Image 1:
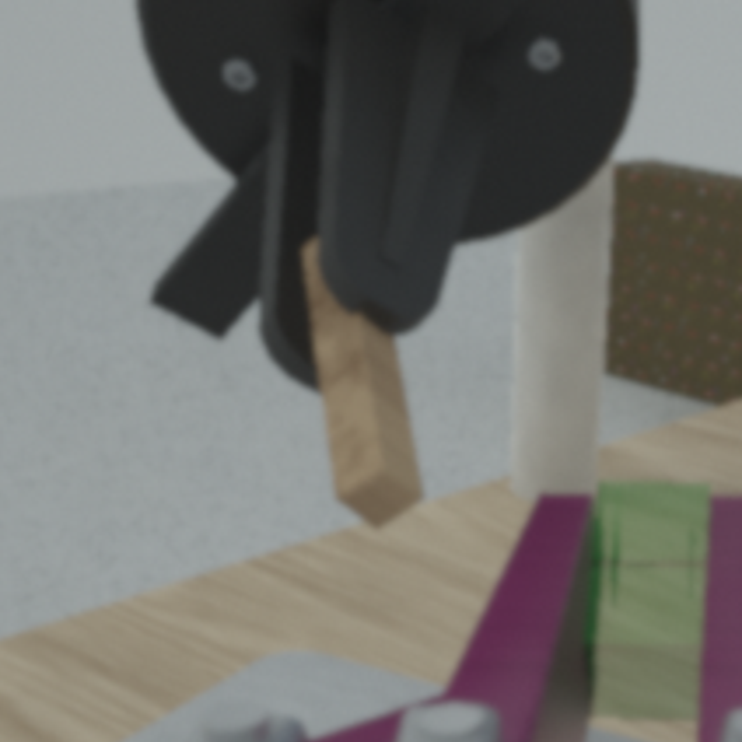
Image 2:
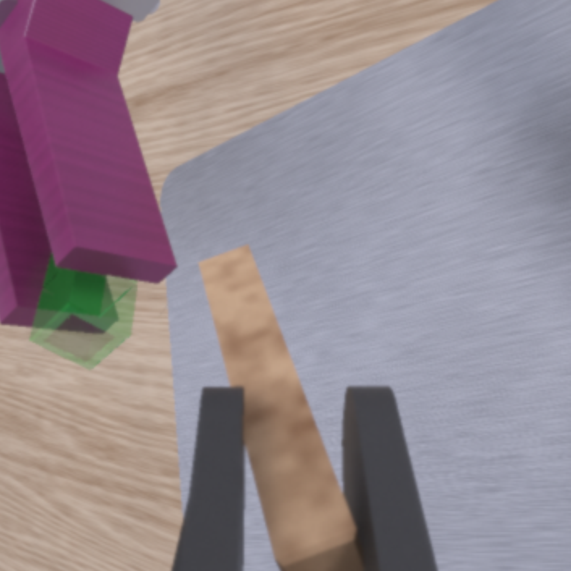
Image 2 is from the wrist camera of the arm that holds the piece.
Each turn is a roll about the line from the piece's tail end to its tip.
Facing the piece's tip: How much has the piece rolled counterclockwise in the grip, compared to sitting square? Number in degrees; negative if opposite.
-17
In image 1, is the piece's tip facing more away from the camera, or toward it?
toward
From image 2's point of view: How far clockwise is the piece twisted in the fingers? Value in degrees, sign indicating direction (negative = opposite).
-17
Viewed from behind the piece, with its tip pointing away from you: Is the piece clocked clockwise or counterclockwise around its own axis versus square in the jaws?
counterclockwise
